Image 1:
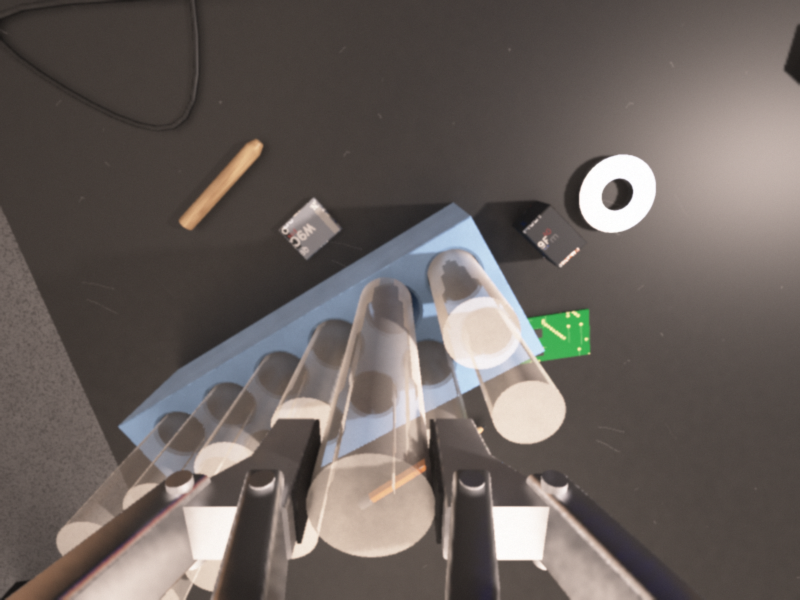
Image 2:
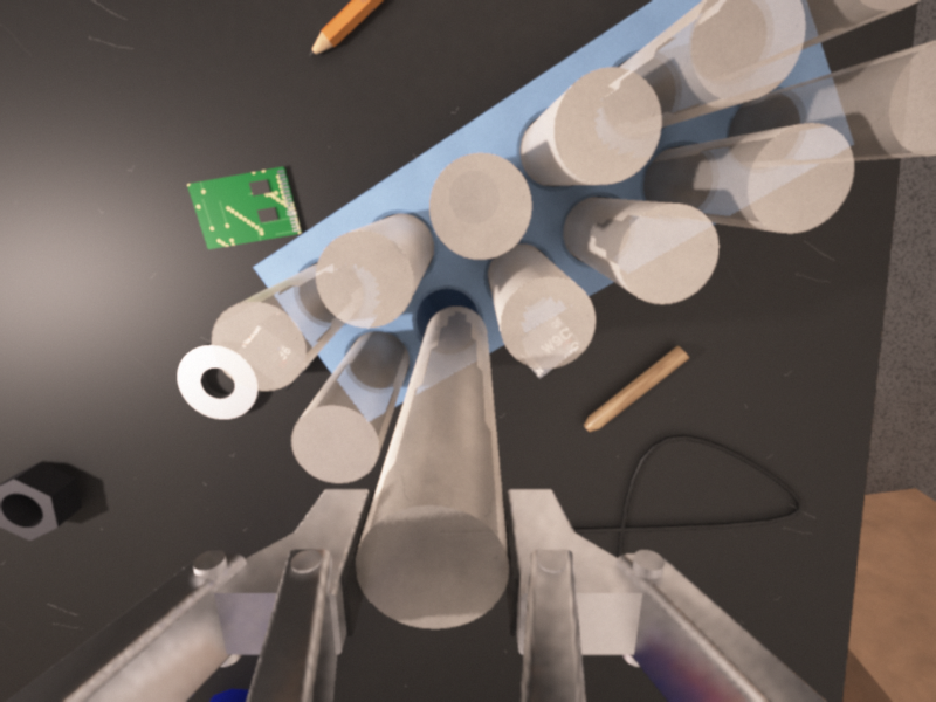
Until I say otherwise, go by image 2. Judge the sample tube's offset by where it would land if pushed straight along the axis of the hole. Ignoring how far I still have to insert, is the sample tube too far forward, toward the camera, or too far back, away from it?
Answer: It's too far back.
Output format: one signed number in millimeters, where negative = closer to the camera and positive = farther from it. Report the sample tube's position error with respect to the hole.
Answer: 5.5
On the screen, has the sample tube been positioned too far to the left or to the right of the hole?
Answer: It has been positioned too far to the right.
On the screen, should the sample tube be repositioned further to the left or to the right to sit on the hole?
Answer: It should be repositioned further to the left.
